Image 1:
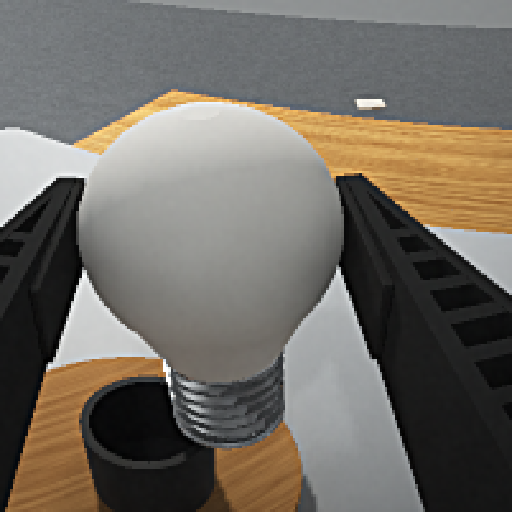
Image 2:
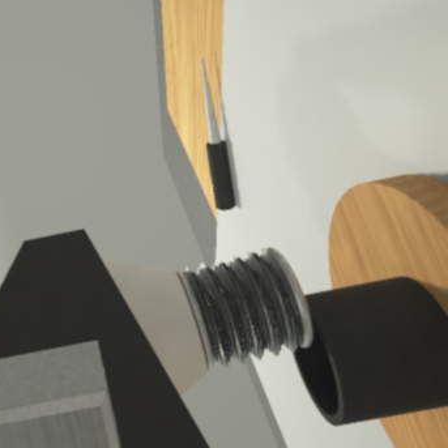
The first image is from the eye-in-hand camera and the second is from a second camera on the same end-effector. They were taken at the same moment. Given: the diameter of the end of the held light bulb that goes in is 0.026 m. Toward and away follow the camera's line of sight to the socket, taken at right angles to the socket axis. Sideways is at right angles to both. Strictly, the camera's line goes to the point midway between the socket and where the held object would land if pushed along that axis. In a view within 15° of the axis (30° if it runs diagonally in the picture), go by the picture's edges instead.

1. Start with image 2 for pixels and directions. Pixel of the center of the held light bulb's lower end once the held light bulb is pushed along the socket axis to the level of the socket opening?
[302, 292]
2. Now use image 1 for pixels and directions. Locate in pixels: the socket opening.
[146, 419]
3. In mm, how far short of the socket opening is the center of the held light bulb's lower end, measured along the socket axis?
3.1 mm
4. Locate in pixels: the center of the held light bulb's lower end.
[229, 411]
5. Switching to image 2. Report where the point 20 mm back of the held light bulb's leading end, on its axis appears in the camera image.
[212, 314]
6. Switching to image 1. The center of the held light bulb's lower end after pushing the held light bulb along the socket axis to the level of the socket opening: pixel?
[229, 419]
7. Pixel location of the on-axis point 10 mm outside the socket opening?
[143, 394]
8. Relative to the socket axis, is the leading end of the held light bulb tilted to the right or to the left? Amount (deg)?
right, 4 degrees
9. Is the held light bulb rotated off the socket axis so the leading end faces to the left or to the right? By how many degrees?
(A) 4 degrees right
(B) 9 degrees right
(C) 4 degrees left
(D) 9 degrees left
A
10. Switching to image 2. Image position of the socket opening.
[311, 359]
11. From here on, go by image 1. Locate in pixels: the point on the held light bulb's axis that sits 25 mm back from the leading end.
[222, 342]
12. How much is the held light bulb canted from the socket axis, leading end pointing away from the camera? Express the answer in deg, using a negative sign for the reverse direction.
0
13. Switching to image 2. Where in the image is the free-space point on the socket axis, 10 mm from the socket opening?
[272, 366]
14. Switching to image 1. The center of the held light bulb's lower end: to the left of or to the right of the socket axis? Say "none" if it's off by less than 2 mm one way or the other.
right
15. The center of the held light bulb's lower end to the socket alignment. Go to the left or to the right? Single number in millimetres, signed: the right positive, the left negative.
-19.1
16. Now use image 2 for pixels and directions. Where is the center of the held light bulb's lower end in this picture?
[290, 295]
